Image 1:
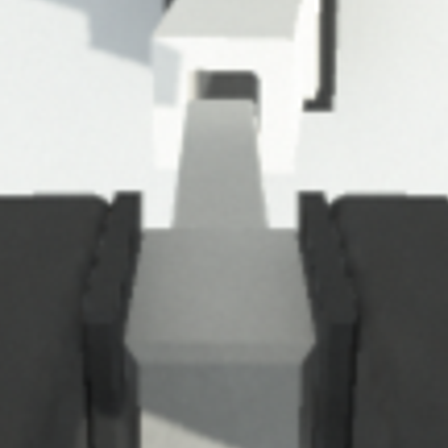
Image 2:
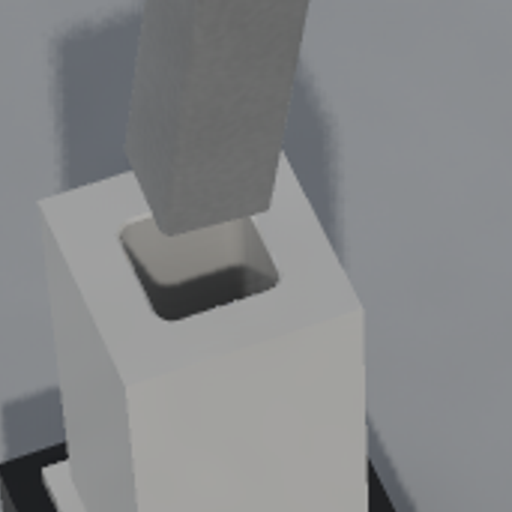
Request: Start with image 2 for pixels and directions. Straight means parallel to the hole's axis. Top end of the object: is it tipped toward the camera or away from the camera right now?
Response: toward

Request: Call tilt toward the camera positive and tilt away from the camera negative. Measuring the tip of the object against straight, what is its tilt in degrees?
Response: -5°

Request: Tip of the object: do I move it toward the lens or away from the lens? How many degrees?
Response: Toward the lens, 5°

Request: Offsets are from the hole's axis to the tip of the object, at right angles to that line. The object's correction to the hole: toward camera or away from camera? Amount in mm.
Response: Away from camera, 0.9 mm.

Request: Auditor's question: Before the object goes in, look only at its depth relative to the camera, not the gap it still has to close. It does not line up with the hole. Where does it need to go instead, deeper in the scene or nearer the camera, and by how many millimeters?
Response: Deeper in the scene, 0.9 mm

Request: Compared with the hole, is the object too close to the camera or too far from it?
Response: Too close

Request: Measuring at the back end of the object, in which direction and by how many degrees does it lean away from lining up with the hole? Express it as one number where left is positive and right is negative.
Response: -8°

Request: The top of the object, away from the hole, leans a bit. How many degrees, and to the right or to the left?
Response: 8° to the right

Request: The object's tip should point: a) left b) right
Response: b
